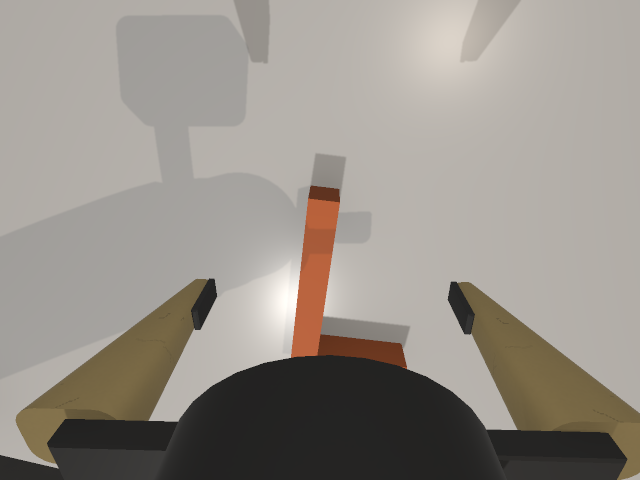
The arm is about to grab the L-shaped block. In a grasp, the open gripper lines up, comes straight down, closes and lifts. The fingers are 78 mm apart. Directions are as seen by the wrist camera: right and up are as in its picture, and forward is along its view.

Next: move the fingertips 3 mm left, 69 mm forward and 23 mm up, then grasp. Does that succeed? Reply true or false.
true

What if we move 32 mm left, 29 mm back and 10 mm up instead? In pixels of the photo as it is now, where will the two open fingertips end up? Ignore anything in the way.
(60, 264) and (361, 267)

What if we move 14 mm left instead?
(176, 287) and (408, 290)

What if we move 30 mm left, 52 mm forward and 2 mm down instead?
(183, 277) and (346, 279)

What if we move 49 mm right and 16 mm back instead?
(367, 293) and (638, 297)
